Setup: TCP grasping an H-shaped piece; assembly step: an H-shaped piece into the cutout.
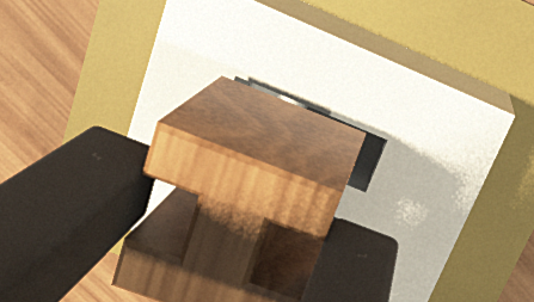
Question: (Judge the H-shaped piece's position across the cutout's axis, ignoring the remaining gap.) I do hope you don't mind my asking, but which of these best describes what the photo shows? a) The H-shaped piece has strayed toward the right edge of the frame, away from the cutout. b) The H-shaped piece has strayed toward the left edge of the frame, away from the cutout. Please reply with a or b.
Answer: b
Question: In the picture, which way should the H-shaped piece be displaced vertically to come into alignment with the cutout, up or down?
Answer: Down
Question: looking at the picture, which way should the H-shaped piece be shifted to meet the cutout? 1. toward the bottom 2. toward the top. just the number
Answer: 1
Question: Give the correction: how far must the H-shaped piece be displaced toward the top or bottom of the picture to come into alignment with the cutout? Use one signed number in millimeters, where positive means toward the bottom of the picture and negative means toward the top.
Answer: +3.5 mm
